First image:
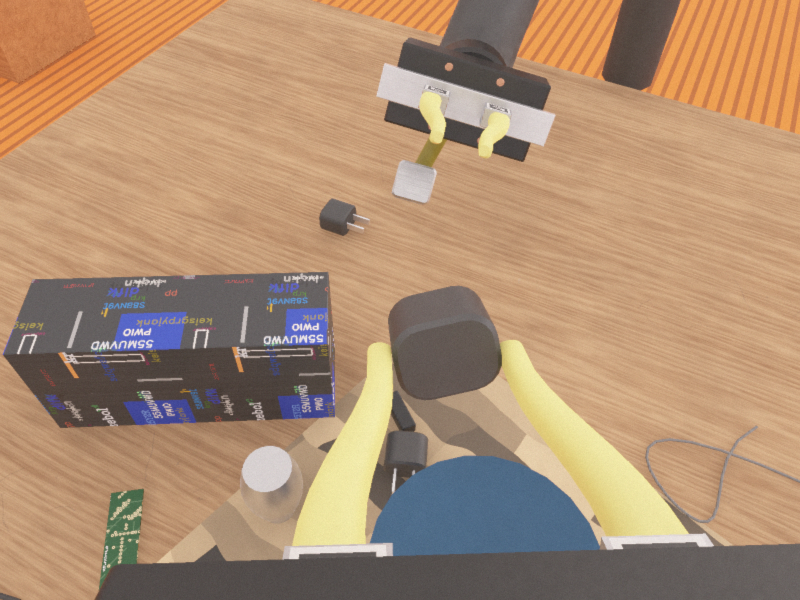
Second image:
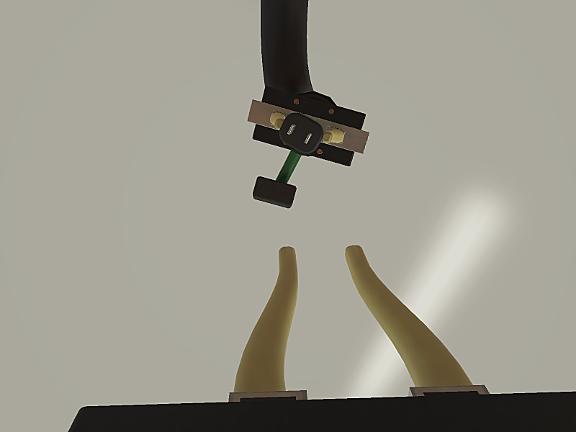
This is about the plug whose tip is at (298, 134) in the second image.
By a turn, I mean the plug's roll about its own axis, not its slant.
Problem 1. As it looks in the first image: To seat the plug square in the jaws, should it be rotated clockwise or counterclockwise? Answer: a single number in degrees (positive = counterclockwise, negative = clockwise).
-12
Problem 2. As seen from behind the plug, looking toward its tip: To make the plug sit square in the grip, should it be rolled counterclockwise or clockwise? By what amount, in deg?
12° clockwise
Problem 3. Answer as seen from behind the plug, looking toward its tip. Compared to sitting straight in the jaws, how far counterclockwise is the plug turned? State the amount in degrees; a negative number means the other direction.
12
